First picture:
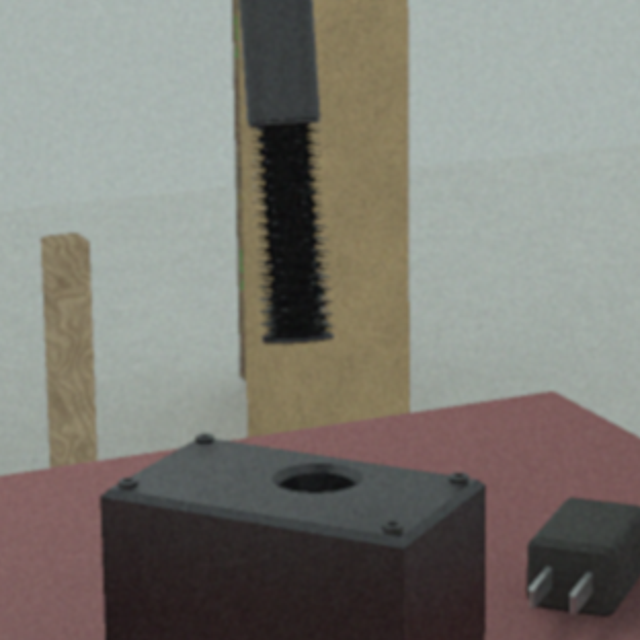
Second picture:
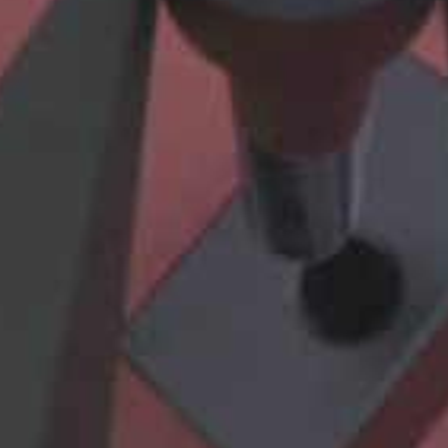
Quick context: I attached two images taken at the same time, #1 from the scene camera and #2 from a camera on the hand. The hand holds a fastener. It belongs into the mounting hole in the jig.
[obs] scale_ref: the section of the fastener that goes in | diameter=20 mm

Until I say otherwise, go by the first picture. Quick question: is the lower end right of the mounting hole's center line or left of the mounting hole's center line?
Left

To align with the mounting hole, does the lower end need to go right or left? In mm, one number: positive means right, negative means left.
+4.6

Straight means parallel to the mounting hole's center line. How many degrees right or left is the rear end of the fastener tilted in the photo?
3° left.

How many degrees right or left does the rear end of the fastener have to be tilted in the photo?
3° right.

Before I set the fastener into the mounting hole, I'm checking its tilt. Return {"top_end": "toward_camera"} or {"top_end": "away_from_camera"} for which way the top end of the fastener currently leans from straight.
{"top_end": "away_from_camera"}

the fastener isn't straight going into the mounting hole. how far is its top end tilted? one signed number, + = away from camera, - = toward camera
+12°

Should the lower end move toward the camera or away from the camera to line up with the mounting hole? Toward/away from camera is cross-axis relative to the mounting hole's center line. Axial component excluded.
Away

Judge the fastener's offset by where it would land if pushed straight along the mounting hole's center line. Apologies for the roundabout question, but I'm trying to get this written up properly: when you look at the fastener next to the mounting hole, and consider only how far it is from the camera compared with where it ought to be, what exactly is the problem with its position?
It's too close to the camera
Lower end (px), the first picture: x=298, y=341
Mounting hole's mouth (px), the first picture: x=317, y=477
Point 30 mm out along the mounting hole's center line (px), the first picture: x=316, y=369
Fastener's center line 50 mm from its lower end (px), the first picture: x=285, y=149
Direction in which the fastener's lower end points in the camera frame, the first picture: [0.06, 1.00, 0.03]
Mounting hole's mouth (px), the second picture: x=345, y=285
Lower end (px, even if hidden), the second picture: x=301, y=209
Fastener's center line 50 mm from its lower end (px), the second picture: x=301, y=109
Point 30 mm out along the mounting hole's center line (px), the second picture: x=315, y=248
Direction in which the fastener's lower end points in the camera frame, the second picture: [0.02, 0.48, 0.88]
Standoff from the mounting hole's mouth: 38.4 mm
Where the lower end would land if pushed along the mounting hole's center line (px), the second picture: x=341, y=261
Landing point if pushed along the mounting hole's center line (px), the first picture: x=300, y=480

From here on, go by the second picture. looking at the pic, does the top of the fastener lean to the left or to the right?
right

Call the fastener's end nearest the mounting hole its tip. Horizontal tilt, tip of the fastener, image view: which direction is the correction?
Right
